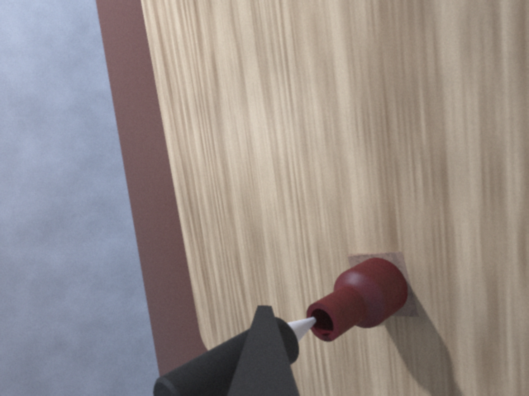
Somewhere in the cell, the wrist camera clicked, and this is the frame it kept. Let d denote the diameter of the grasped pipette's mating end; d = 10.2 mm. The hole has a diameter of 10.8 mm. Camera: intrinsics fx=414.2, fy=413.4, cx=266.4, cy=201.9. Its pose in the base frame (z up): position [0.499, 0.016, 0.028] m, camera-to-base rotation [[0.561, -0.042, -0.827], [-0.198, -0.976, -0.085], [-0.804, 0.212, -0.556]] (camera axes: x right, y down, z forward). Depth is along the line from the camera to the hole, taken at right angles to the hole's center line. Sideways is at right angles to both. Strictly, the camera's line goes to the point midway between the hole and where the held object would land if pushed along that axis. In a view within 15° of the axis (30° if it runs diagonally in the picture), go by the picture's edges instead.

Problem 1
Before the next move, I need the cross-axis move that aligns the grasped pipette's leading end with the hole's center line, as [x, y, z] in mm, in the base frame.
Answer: [2.9, -0.9, -0.5]
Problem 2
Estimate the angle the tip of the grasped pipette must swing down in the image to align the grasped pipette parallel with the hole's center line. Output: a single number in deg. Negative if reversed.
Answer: 0
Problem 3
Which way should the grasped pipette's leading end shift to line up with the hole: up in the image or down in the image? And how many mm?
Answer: 2.3 mm down
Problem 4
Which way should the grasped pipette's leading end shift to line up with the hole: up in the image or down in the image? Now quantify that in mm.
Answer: 2.3 mm down
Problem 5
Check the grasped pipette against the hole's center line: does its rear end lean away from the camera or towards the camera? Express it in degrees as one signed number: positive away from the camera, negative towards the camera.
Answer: 0
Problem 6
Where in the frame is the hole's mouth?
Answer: (321, 322)
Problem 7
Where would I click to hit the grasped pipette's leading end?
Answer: (313, 319)
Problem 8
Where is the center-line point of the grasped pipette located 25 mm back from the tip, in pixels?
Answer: (267, 348)
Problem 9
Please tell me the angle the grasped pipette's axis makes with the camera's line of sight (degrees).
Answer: 47
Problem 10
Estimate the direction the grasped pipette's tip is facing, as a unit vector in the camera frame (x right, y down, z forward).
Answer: [0.70, -0.19, 0.69]
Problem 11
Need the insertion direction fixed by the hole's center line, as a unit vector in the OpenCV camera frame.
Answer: [0.70, -0.19, 0.69]
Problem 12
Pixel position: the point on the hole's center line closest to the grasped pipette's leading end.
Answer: (320, 323)
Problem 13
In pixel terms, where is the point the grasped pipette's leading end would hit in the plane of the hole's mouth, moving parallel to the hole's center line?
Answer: (315, 318)
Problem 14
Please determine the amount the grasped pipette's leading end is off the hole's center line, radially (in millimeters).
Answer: 3.1
